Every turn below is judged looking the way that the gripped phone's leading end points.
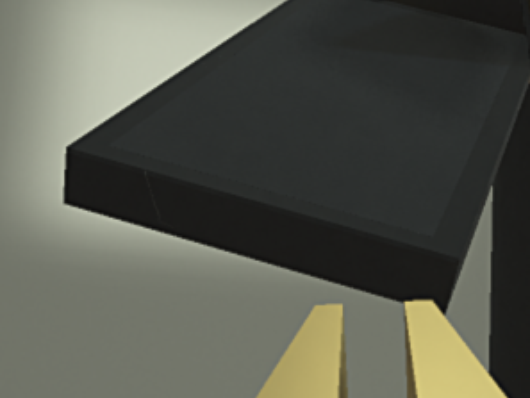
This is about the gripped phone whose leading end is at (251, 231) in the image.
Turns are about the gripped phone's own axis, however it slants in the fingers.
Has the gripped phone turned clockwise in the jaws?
no
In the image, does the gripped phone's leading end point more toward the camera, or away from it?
toward
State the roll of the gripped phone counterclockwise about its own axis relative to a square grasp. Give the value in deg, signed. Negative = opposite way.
25
